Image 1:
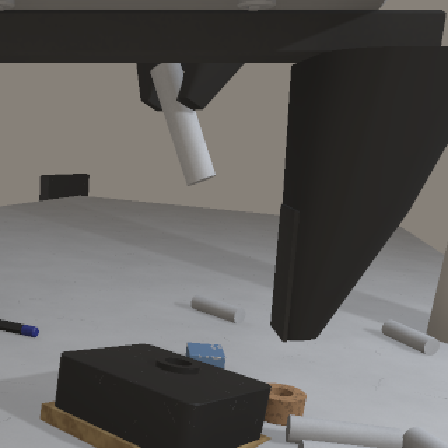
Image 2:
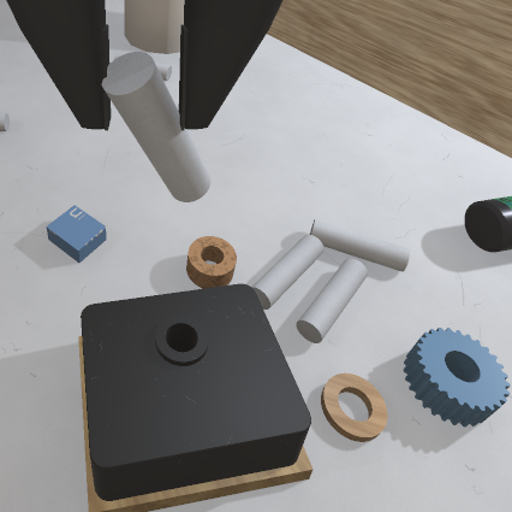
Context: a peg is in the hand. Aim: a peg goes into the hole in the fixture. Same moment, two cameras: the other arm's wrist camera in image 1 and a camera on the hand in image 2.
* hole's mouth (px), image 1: (178, 361)
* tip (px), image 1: (201, 180)
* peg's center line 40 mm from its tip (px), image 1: (170, 86)
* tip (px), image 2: (189, 183)
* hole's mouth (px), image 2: (181, 337)
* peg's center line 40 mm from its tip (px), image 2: (140, 96)
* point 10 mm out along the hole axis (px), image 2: (182, 321)
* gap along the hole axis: 79.6 mm
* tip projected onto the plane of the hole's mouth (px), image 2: (179, 346)
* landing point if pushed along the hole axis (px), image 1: (170, 361)

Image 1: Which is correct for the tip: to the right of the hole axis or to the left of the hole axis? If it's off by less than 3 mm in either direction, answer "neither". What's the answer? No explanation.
left

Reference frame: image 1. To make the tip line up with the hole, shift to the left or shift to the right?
right

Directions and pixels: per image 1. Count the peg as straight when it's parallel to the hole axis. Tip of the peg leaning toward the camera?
Yes

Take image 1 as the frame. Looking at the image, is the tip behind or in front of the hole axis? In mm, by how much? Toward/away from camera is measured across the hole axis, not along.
in front, 1.9 mm

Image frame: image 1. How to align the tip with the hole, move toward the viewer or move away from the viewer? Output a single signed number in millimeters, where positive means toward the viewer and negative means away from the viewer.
-1.9

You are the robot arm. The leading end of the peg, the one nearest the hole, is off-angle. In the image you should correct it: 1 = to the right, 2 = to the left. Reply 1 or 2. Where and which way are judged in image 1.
2

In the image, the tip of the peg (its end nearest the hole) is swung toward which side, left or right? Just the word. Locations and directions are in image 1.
right

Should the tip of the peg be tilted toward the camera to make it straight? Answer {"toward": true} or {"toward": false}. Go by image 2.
{"toward": true}

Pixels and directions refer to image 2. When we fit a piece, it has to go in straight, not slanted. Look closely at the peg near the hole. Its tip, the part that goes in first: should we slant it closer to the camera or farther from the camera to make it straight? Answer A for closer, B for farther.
A
